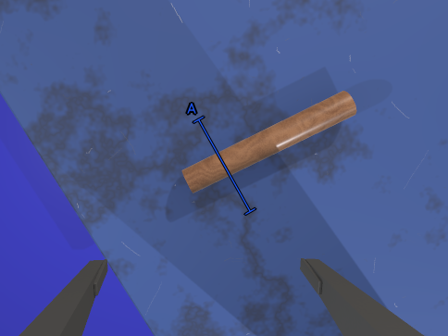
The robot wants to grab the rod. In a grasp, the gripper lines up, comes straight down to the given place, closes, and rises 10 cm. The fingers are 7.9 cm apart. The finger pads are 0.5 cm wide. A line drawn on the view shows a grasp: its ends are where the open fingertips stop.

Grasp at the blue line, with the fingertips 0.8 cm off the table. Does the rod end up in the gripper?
Yes
